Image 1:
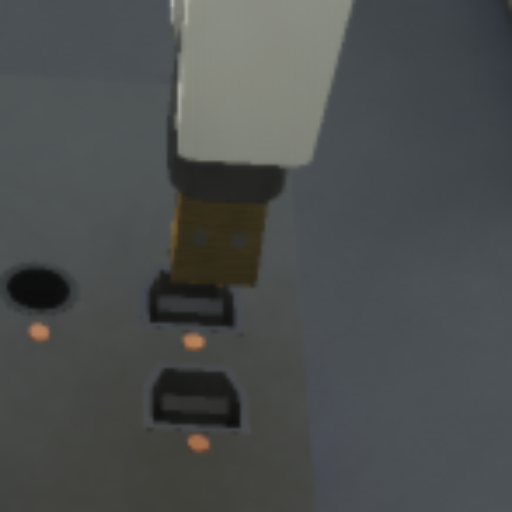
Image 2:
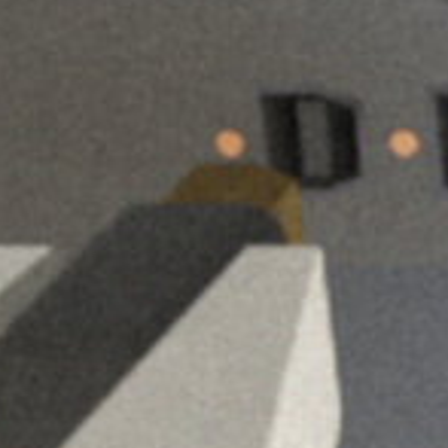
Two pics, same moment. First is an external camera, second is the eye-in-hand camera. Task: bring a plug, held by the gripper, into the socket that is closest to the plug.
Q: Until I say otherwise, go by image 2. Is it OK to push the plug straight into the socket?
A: Yes. It's lined up and straight, so guide it straight in.
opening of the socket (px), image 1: (195, 397)
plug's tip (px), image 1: (211, 260)
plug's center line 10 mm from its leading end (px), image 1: (222, 177)
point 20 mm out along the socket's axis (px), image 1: (216, 236)
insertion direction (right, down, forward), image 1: [-0.07, 0.83, 0.55]
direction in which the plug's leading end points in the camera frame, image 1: [-0.07, 0.83, 0.55]
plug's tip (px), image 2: (252, 212)
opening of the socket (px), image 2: (311, 141)
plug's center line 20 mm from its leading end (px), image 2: (168, 317)
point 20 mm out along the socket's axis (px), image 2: (242, 228)
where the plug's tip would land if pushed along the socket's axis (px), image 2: (311, 140)
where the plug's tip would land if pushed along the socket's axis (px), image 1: (193, 398)
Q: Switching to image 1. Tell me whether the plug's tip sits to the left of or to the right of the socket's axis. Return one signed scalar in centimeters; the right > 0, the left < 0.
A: -0.01
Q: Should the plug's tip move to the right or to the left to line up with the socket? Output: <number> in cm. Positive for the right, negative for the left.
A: 0.01
